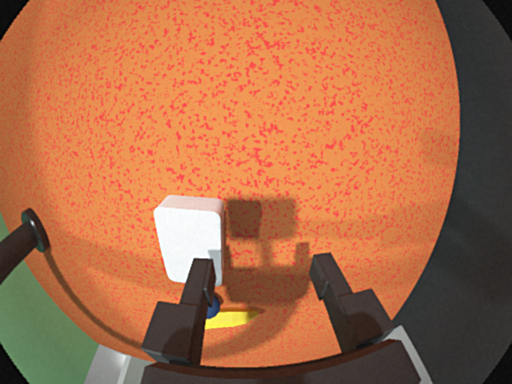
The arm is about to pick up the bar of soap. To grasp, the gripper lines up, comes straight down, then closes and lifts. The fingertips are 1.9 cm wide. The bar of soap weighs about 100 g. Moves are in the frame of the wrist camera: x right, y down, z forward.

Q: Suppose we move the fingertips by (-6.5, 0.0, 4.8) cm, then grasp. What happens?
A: It's held firmly, and lifts cleanly.

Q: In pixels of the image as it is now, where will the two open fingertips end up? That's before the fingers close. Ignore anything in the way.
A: (163, 243) and (227, 245)

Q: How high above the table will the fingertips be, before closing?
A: 1.1 cm
